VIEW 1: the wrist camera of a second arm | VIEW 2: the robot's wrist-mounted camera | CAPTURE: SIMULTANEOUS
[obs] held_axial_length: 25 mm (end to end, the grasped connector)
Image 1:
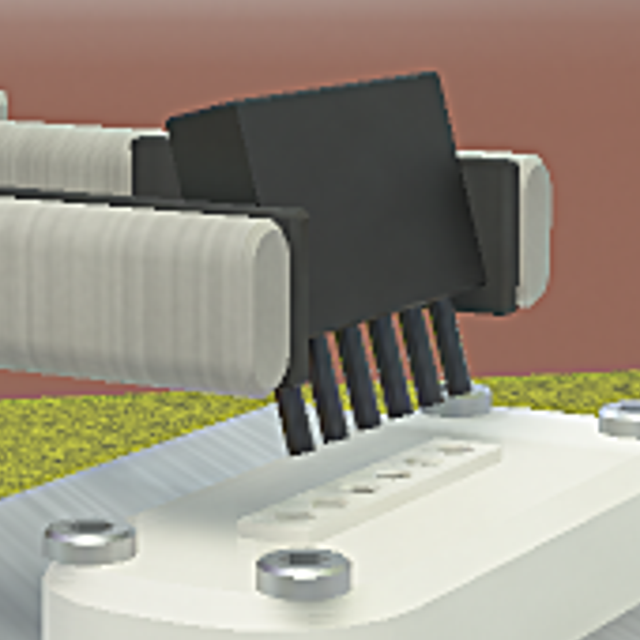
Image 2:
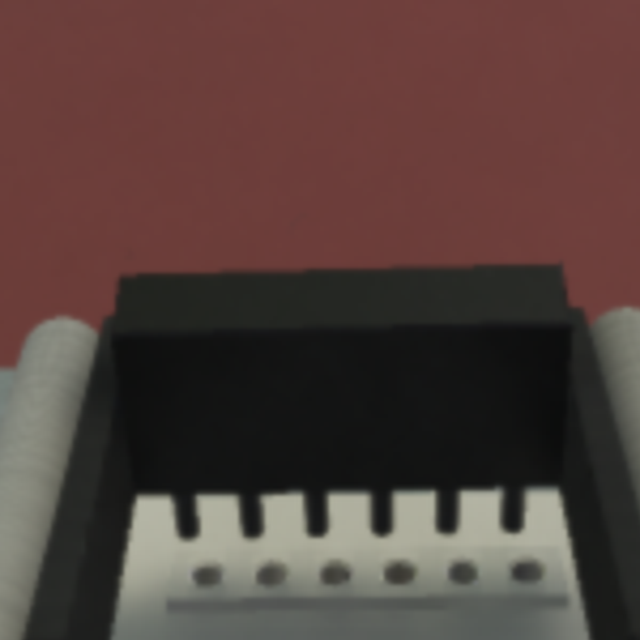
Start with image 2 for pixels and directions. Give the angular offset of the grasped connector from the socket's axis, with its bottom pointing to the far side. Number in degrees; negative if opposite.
16
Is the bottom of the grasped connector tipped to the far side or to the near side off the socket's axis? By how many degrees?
16 deg to the far side
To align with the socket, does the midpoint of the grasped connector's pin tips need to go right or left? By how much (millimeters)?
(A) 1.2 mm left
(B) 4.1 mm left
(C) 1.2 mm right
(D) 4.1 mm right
C
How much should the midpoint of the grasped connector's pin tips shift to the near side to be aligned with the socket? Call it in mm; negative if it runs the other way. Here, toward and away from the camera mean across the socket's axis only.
0.0
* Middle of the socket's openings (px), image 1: (377, 481)
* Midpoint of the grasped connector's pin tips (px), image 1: (385, 422)
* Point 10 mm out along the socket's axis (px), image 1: (377, 349)
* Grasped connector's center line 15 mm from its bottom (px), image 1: (340, 227)
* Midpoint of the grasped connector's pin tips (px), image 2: (349, 527)
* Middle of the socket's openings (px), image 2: (366, 571)
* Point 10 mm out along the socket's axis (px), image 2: (363, 465)
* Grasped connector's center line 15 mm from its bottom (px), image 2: (344, 398)
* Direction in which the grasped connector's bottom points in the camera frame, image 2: [0.04, 0.81, 0.58]
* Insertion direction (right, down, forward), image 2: [0.03, 0.94, 0.34]
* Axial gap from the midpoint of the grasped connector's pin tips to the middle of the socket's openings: 4.3 mm
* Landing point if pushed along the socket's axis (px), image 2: (350, 571)
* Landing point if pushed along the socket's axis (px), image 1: (385, 477)
